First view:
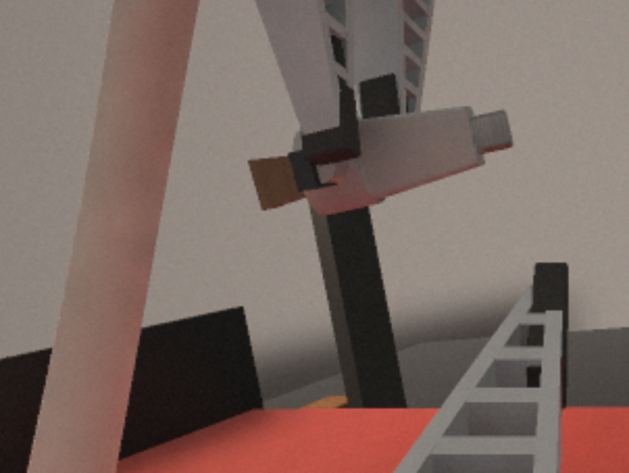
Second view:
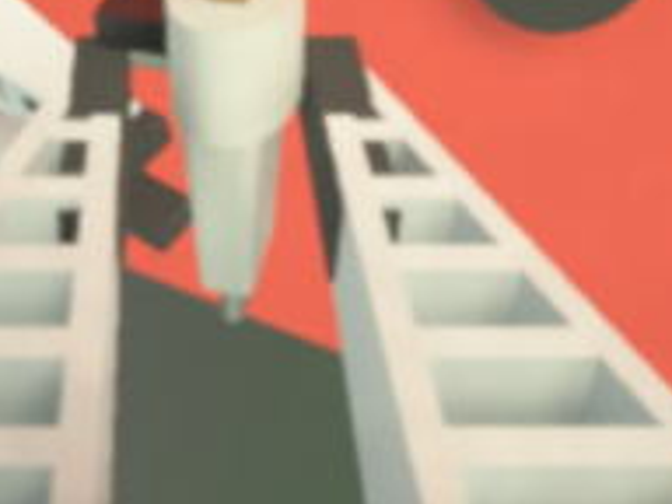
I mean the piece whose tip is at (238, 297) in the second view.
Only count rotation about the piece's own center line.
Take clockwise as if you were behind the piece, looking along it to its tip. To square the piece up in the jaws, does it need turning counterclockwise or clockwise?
Counterclockwise
